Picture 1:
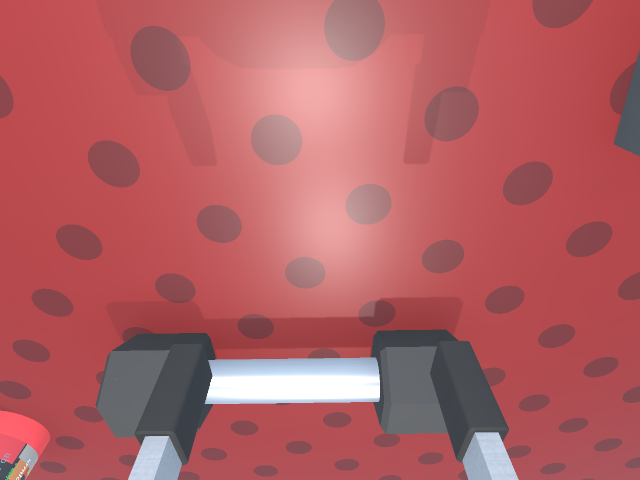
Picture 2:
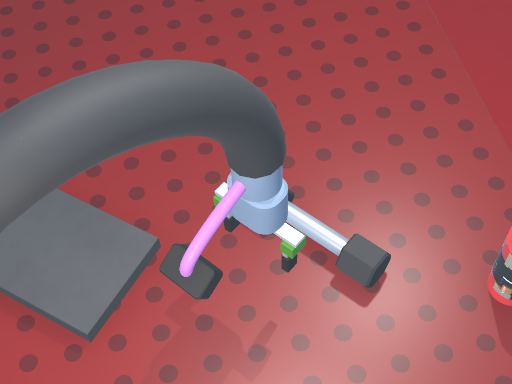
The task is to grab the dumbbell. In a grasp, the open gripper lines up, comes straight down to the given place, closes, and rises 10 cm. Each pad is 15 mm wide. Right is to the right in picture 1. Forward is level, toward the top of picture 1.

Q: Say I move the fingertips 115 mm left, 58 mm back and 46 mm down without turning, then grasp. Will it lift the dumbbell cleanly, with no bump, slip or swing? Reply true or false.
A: false

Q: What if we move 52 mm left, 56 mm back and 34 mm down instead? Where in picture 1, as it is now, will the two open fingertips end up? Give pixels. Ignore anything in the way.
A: [142, 376] and [292, 374]

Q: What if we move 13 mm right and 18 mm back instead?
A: [254, 391] and [461, 389]
